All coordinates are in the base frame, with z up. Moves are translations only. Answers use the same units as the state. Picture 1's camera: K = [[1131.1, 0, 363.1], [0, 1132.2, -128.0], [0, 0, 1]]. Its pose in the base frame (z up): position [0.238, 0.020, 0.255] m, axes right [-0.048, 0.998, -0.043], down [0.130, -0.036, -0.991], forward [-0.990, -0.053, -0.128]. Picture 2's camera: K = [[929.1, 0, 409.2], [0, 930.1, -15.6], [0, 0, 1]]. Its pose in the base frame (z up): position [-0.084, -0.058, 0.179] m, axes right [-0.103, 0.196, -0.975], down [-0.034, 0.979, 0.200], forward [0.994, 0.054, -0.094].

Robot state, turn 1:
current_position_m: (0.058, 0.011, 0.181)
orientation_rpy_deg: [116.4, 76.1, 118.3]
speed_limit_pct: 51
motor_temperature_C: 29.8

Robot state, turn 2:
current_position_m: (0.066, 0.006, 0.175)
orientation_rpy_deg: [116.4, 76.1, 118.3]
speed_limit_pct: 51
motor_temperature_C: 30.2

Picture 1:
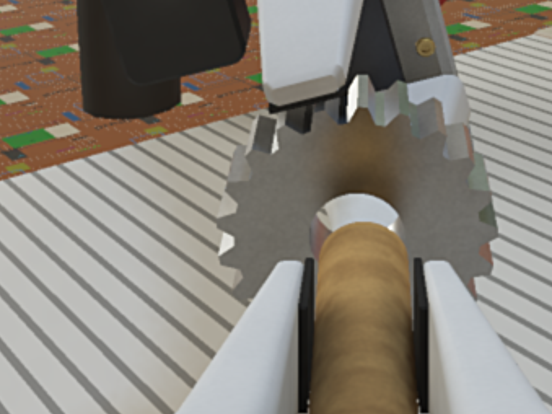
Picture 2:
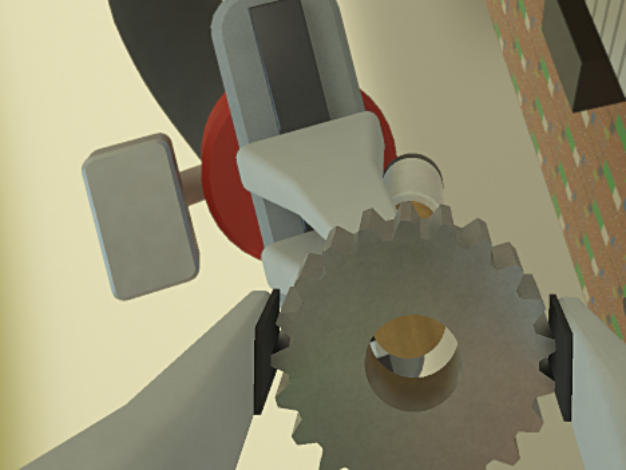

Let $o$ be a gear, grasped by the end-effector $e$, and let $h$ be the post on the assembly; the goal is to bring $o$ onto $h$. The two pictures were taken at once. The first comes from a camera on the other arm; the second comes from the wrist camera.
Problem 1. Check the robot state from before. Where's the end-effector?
(0.066, 0.006, 0.175)

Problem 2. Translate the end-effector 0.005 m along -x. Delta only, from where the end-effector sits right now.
(-0.005, 0.000, 0.000)

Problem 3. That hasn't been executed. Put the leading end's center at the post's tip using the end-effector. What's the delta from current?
(0.009, 0.001, 0.000)
